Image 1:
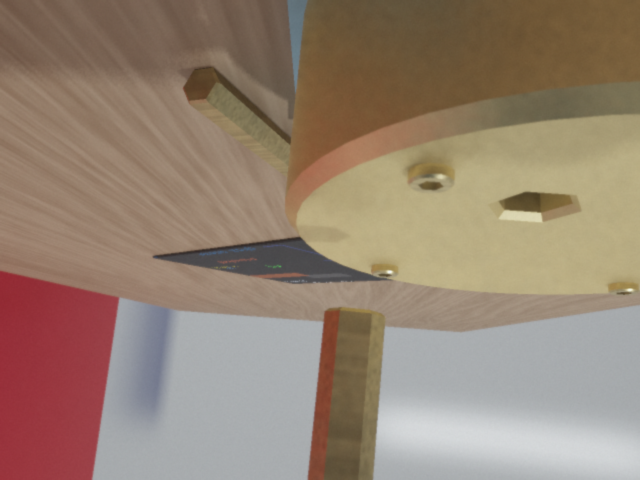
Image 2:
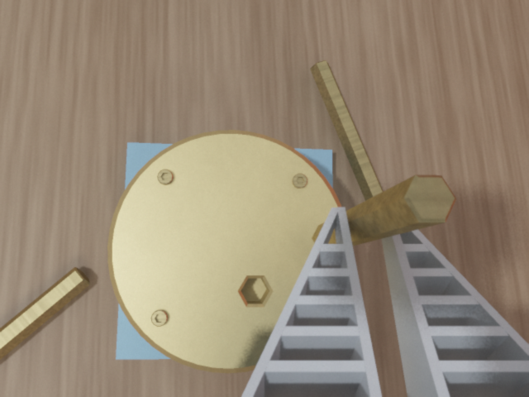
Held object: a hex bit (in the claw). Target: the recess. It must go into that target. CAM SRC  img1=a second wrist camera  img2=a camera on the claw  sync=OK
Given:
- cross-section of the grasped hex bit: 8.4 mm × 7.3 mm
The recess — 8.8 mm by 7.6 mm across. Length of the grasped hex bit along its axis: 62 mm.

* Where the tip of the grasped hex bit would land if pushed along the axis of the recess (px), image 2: [317, 239]
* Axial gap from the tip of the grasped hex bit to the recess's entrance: 10.9 mm
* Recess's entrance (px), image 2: [255, 291]
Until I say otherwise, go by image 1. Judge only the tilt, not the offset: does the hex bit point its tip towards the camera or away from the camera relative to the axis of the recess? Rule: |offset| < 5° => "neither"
neither
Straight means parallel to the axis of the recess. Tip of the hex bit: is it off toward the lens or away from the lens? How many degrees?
Toward the lens, 3°
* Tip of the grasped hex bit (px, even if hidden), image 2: [325, 238]
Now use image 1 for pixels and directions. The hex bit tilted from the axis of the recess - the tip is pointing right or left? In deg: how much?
Right, 2°
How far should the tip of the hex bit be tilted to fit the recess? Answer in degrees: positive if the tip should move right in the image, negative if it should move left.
-2°
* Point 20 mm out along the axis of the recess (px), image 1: [540, 388]
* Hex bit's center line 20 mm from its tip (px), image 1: [341, 464]
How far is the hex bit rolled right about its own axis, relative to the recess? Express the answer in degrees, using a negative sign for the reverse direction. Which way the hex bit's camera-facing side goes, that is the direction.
-1
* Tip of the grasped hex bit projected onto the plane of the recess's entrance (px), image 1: [359, 235]
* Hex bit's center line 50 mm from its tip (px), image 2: [398, 210]
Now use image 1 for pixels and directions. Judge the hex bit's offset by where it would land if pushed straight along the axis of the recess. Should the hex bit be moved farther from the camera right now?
No
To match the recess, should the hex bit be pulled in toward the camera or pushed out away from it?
Pulled in
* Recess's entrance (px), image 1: [534, 207]
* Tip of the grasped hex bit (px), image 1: [355, 310]
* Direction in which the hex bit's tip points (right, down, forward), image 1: [0.10, -0.97, 0.22]
